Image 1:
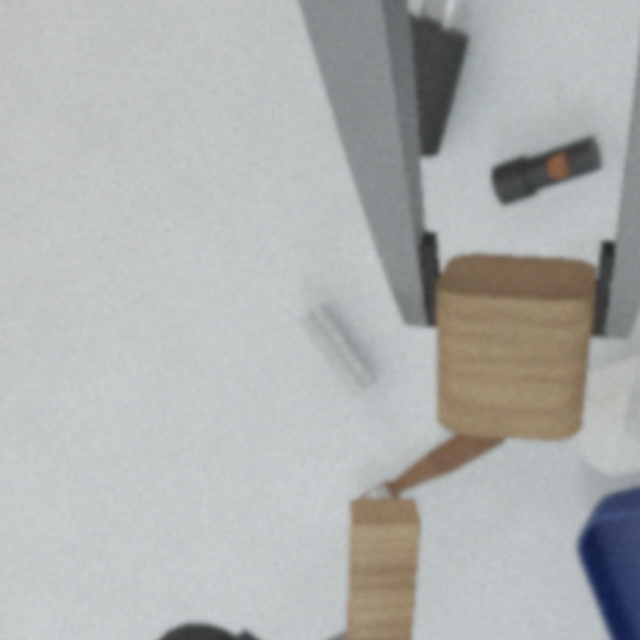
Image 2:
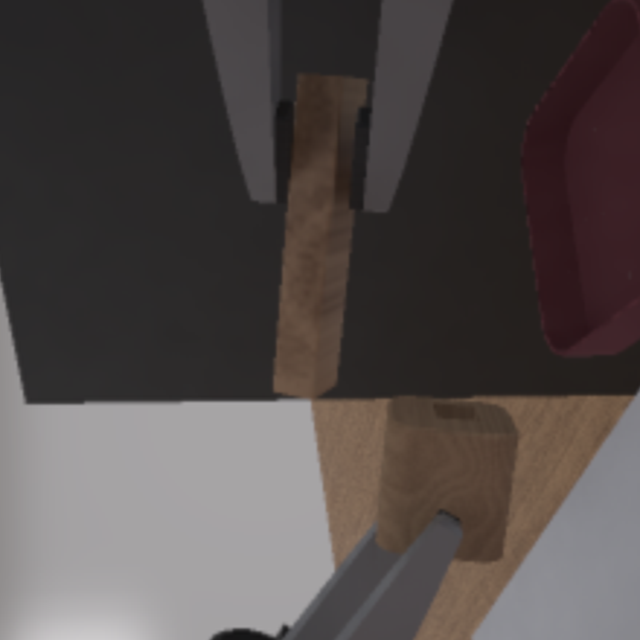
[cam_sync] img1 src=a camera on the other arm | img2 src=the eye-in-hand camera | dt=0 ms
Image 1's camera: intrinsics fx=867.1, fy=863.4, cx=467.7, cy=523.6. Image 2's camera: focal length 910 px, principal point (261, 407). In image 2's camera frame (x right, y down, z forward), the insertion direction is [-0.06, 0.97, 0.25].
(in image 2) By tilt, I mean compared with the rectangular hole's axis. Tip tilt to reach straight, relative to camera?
5° toward the camera.
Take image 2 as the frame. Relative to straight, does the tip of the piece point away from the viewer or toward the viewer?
away
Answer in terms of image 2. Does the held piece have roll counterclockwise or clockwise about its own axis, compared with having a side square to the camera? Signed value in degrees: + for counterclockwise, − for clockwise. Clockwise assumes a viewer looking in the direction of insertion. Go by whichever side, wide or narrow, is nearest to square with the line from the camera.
-22
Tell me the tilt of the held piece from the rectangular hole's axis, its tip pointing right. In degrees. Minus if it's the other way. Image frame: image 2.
-2
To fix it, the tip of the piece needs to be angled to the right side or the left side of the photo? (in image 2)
It needs to be angled to the right side.
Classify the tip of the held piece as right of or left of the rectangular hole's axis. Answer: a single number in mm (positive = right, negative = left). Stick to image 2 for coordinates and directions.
-28.9
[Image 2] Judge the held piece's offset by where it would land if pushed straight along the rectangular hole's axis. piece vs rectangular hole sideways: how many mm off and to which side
28.9 mm, left
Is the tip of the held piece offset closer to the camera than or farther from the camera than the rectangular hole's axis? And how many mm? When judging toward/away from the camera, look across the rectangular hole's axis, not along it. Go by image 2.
21.0 mm closer
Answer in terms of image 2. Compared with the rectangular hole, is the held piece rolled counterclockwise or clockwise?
clockwise
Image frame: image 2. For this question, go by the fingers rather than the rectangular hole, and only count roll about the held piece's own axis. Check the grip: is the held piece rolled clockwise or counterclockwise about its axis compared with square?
clockwise
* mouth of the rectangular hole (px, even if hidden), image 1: (521, 407)
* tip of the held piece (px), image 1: (384, 511)
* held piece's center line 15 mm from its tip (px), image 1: (381, 580)
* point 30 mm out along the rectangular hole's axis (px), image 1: (514, 538)
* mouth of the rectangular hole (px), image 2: (456, 412)
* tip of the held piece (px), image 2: (305, 387)
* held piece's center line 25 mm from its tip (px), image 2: (317, 249)
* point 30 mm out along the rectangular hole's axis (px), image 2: (473, 261)
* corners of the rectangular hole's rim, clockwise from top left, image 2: (433, 402), (475, 406), (481, 421), (436, 417)
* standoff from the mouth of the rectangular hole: 7.0 mm
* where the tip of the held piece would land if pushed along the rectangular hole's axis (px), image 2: (302, 424)
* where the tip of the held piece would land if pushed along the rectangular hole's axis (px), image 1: (383, 475)
